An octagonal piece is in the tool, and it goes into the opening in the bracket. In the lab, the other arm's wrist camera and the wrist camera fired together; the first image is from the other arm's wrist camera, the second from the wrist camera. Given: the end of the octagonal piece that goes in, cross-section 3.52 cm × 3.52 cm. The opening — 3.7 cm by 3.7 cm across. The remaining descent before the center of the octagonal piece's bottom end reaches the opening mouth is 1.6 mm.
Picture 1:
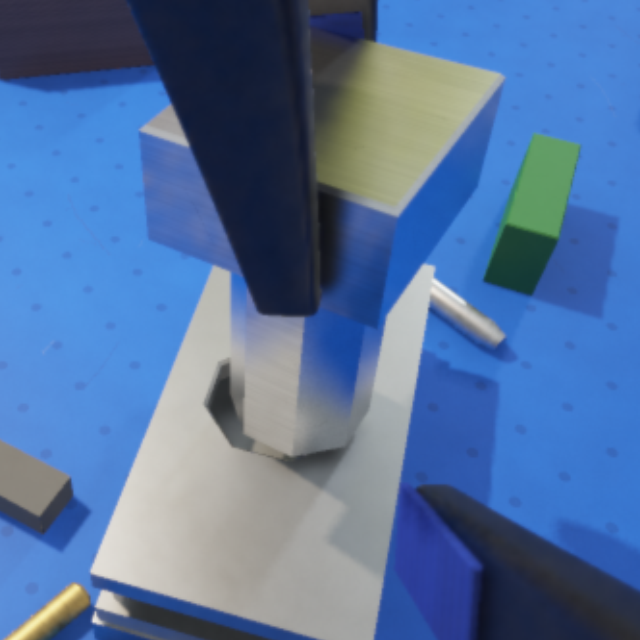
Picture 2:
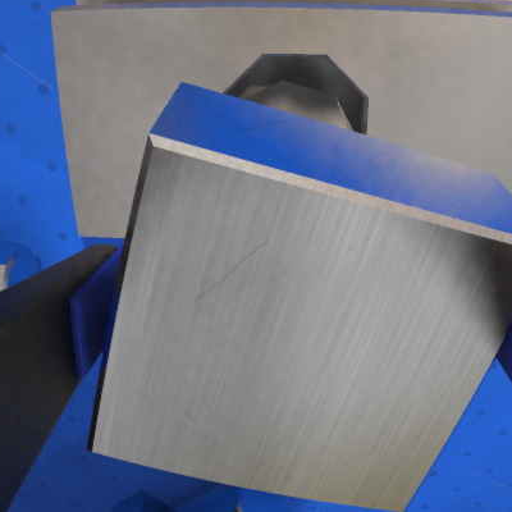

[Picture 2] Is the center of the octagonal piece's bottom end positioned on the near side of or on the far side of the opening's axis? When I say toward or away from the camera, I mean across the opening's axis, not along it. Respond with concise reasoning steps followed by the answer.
Picture 2: tip at (288, 148), opening at (293, 125)
Picture 1: tip at (298, 404), opening at (277, 399)
Let g be the gap along the axis, d the offset away from picture 2's camera, and s the offset to the right in picture 2
s ≈ -1.0 mm
In picture 2 it looks 6.3 mm out along the axis: 0.35 g + 0.94 d + 0.01 s = 6.3
In picture 1 it looks -0.5 mm out along the axis: 0.61 g - 0.11 d + 0.78 s = -0.5
Solving: g = 1.6 mm, d = 6.1 mm
=> far side

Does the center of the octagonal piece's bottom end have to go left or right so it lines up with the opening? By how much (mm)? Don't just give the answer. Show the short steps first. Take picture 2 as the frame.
Tip at (288, 148), opening at (293, 125)
Gap along the axis ≈ 1.6 mm
Pushed straight in, it lands at (288, 146)
Its miss has a component of 3.9 px left
Scale that way ≈ 3.74 px/mm
Offset = 3.9 / 3.74 = 1.0 mm
=> right, 1.0 mm

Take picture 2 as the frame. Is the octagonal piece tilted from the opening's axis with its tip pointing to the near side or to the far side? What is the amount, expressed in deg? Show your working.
Tip at (288, 148)
50 mm back along its center line: (292, 231)
If it were straight, that would be at (281, 247)
The difference has a component of 16.0 px to the near side
At about 4.38 px/mm, that's 16.0 / 4.38 = 3.7 mm
Its tail end leans asin(3.7 / 50) = 4° that way, so its tip points to the far side
=> far side, 4°

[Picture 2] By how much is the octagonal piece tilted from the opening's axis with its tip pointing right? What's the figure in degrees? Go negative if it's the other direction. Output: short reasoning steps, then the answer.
Tip at (288, 148)
50 mm back along its center line: (292, 231)
If it were straight, that would be at (281, 247)
The difference has a component of 10.6 px right
At about 5.11 px/mm, that's 10.6 / 5.11 = 2.1 mm
Its tail end leans asin(2.1 / 50) = 2° that way, so its tip points left
=> -2
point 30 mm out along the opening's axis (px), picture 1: (289, 328)
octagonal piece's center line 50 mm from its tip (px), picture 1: (311, 266)
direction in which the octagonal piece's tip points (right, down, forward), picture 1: [0.03, 0.68, 0.73]
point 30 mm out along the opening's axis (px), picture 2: (291, 172)
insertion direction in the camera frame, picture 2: [0.00, -0.41, 0.91]
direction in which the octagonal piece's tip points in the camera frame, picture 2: [-0.04, -0.35, 0.94]
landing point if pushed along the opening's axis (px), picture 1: (298, 408)

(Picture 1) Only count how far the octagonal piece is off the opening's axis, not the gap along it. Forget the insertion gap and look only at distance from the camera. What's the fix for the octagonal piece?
Move it away from the camera.

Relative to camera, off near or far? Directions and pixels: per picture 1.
Near

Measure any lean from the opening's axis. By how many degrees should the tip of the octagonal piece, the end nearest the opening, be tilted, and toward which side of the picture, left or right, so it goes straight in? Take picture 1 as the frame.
4° to the left

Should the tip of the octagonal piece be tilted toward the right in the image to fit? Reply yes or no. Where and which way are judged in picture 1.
no
